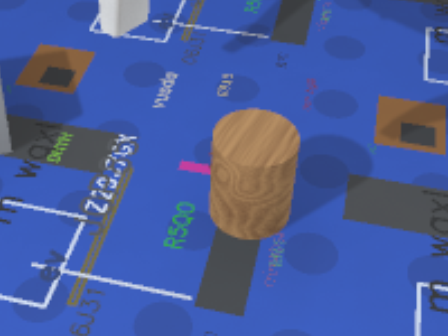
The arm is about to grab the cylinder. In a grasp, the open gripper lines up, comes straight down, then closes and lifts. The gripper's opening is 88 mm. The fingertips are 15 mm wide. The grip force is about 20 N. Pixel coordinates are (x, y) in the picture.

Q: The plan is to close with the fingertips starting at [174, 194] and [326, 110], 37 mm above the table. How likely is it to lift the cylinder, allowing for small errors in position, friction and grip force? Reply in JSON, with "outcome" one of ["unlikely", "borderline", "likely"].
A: {"outcome": "likely"}
